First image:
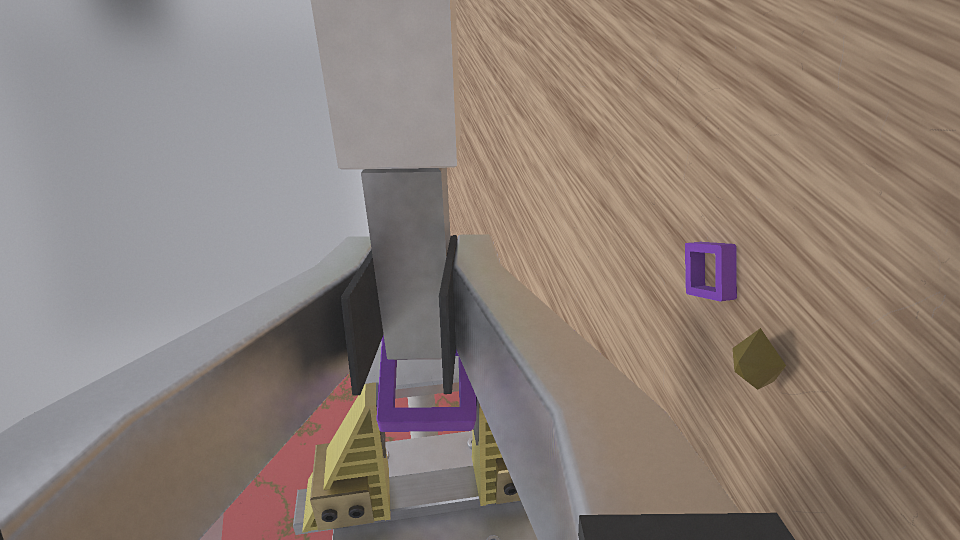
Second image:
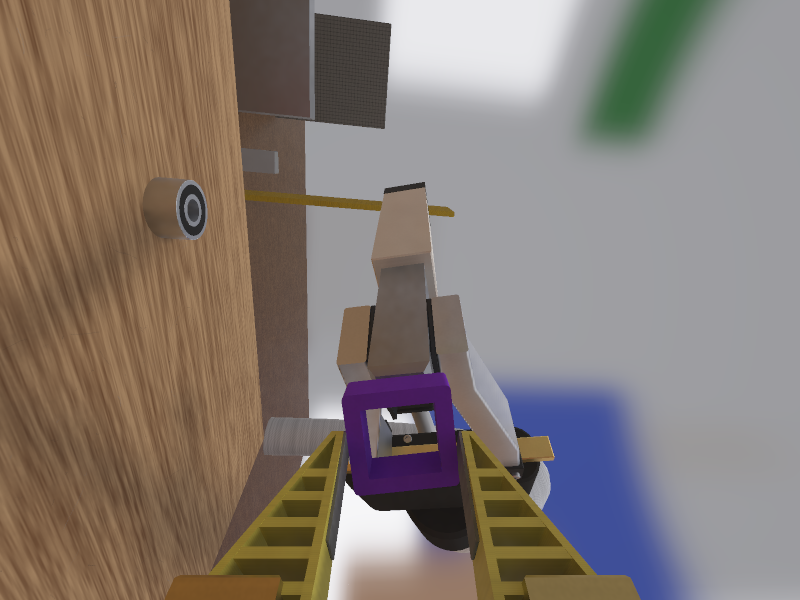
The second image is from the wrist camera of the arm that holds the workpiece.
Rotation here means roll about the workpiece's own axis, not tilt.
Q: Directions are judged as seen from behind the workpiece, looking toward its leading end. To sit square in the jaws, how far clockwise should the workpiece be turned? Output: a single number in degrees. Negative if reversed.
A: 6
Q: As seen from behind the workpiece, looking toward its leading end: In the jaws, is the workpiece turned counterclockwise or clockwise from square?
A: Counterclockwise
